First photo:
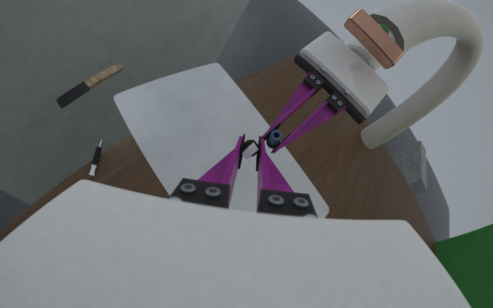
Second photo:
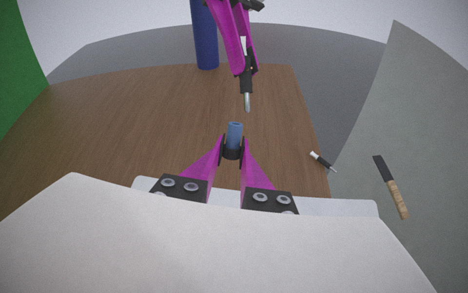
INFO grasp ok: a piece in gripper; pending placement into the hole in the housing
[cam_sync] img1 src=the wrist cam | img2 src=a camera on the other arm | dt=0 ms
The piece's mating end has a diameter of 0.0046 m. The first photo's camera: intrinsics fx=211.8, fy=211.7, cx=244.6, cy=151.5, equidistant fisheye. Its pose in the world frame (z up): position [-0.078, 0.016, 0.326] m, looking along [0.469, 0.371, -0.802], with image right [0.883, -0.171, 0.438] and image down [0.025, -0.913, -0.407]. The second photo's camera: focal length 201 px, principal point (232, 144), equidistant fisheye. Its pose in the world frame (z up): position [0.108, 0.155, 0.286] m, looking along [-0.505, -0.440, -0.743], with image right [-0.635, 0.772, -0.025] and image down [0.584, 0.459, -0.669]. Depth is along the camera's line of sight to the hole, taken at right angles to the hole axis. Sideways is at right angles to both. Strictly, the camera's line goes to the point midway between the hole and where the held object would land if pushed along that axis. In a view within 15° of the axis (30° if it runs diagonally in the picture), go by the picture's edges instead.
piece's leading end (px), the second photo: (247, 112)
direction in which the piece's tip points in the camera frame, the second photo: [0.05, 0.99, 0.11]
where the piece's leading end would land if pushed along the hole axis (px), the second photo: (246, 117)
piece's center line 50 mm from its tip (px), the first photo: (250, 149)
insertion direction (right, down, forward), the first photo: [-0.02, 0.22, 0.98]
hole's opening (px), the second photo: (235, 123)
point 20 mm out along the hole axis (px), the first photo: (280, 127)
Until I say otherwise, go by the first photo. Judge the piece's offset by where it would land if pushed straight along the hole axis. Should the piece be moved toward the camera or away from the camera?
away from the camera
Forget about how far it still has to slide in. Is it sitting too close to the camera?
Yes
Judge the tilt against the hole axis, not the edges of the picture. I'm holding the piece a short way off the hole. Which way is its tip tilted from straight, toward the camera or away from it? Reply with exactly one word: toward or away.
away
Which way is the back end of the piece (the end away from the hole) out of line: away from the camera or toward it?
Toward it
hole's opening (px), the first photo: (276, 134)
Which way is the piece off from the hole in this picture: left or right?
left
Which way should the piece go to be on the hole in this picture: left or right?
right
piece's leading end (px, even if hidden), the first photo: (251, 145)
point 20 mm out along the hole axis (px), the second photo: (240, 93)
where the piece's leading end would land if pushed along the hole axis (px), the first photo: (250, 146)
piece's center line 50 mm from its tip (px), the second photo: (243, 50)
